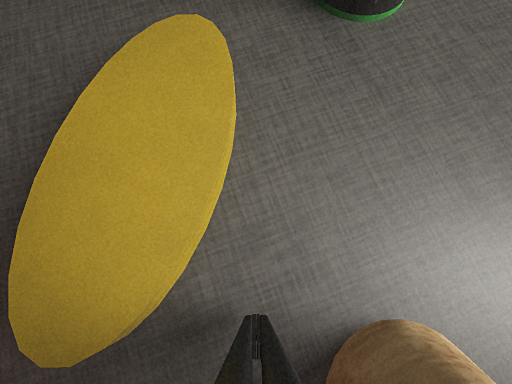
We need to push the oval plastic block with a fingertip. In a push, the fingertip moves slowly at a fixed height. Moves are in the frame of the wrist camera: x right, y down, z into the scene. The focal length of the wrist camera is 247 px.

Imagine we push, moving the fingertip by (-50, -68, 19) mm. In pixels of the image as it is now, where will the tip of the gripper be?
(163, 175)

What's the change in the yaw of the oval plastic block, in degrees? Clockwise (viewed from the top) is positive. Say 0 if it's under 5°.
0
